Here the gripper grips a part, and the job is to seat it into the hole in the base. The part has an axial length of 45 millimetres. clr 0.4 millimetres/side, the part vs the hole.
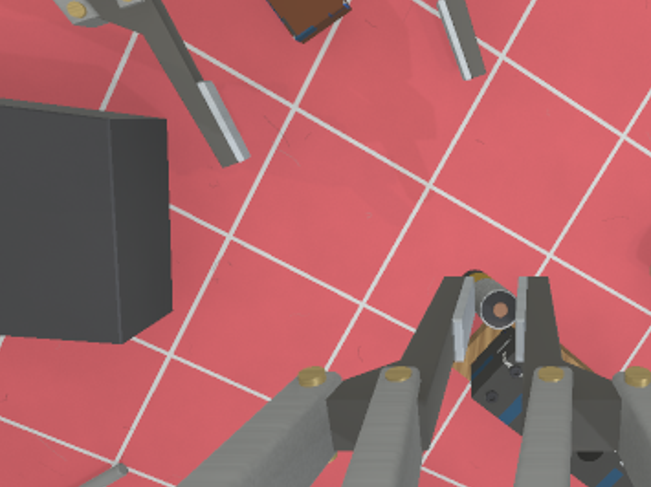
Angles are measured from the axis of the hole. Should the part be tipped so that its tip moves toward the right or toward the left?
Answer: Its tip should move toward the right.
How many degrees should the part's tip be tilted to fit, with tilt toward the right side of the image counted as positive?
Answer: 9°
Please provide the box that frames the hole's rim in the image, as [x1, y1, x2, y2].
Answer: [576, 436, 604, 461]
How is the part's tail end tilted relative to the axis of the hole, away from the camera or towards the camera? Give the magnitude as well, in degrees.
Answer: towards, 5 degrees
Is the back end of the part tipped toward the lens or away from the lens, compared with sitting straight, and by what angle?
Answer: Toward the lens, 5°
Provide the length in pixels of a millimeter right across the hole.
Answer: 2.5
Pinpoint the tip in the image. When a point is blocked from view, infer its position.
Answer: [474, 285]
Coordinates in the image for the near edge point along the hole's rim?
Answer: [587, 436]
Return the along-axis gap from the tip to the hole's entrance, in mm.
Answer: 17 mm
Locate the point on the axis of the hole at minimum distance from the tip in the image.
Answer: [599, 473]
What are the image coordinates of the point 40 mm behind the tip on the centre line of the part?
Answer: [497, 306]
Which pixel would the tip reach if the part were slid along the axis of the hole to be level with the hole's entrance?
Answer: [473, 272]
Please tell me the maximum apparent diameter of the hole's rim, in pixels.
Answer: 29 px
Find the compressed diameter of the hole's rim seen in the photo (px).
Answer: 25 px
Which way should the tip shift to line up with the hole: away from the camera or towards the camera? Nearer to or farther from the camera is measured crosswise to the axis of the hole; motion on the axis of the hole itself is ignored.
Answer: away
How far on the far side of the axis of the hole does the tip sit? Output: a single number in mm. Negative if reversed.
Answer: -82
